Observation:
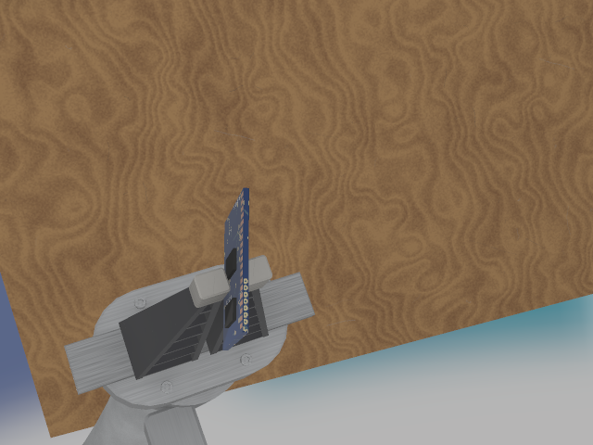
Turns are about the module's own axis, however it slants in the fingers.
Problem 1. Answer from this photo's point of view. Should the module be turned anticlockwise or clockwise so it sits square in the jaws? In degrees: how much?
19 degrees anticlockwise
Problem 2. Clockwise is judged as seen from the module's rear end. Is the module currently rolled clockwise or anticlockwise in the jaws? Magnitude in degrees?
19 degrees anticlockwise
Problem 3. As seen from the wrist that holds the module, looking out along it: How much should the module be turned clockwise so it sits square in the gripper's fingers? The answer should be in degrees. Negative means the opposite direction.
19
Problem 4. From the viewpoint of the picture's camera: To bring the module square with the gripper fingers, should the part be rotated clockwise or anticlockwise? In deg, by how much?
19 degrees anticlockwise
